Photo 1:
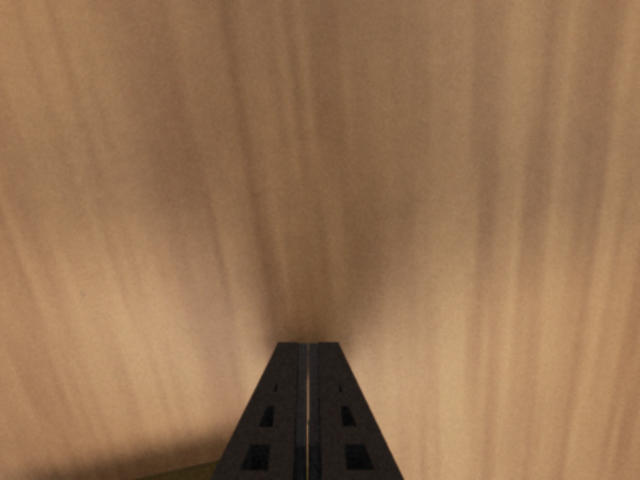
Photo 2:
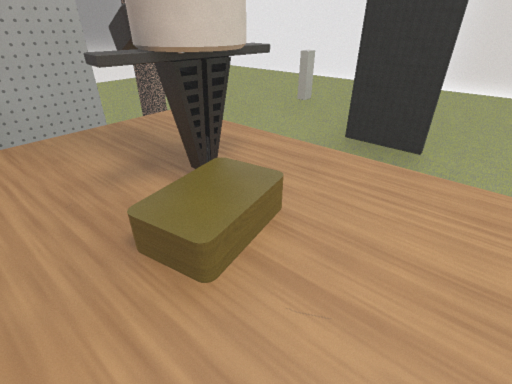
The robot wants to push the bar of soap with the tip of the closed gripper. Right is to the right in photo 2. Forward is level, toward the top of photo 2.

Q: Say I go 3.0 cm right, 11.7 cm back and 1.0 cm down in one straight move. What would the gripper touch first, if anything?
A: The bar of soap
